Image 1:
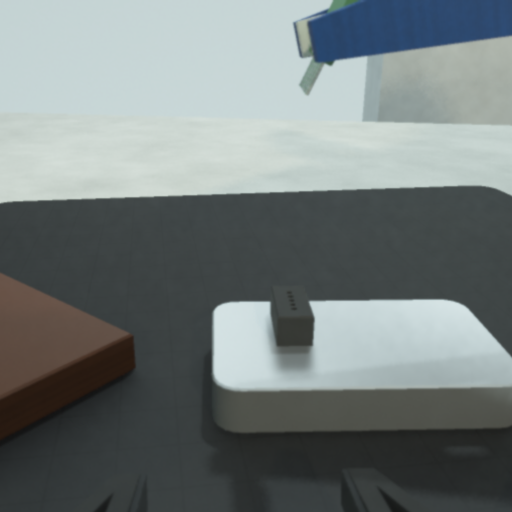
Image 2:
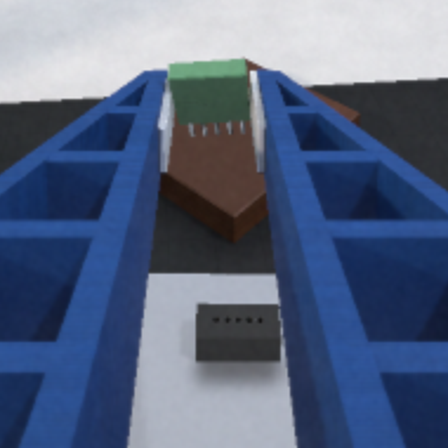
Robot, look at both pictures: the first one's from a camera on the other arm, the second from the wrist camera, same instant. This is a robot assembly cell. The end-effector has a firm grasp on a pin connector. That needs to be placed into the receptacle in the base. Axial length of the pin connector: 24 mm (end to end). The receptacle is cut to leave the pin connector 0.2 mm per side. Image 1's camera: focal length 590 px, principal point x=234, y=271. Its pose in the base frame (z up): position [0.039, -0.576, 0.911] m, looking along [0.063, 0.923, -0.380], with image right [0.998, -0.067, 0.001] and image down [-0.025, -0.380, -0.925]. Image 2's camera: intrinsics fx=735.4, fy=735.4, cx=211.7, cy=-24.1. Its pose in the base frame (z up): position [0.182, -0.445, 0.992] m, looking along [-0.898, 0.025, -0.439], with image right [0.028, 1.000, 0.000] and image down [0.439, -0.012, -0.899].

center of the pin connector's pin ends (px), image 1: x=303, y=90
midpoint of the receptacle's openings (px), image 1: x=291, y=300
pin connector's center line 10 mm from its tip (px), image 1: x=325, y=47
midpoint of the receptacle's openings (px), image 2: x=238, y=319
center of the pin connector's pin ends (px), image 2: x=217, y=133
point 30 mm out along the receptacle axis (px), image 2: x=240, y=222
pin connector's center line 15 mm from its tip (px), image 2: x=211, y=95
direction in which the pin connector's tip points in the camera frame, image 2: [0.09, 0.63, 0.77]
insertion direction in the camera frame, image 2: [0.00, 0.90, 0.44]
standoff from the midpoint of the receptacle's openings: 5.39 cm
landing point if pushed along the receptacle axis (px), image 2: x=217, y=319
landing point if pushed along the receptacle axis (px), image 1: x=293, y=308
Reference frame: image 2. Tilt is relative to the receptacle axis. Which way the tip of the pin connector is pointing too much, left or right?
It points too much to the right.
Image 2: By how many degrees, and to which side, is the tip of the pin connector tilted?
4° to the right
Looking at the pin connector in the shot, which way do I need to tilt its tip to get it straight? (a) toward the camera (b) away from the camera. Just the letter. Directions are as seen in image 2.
a
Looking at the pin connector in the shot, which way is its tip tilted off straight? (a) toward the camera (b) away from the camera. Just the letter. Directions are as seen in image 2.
b
